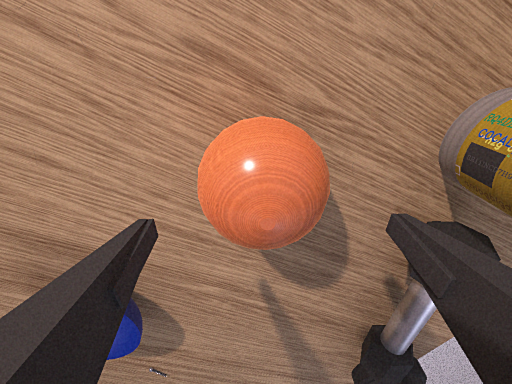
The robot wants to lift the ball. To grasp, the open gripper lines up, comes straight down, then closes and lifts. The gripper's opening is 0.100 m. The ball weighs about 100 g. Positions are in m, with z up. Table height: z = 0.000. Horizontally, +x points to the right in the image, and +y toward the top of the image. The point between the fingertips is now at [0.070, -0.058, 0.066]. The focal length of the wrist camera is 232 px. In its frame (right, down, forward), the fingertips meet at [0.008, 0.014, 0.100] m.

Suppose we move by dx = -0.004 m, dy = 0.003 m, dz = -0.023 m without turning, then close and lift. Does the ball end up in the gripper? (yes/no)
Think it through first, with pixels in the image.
Open fingertips: [163, 194] and [359, 190]
Their height above the table: 0.043 m
Way in: clear.
The fingers overlap it by 0.026 m from their tips.
Width at the pads: 0.066 m
Once gripped, the pads press on it about 10° from head-on.
Weight: about 100 g
Center of mass: [262, 184], 0.001 m horizontally from the middle of where it's gripped
The pads can hold that.
Answer: yes

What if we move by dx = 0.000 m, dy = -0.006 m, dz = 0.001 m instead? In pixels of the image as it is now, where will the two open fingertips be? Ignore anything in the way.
[159, 239] and [384, 233]

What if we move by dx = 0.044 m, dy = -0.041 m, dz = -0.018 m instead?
[257, 260] and [423, 256]

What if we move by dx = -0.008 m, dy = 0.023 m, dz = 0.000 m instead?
[120, 178] and [384, 174]

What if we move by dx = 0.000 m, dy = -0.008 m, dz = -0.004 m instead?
[163, 234] and [378, 229]
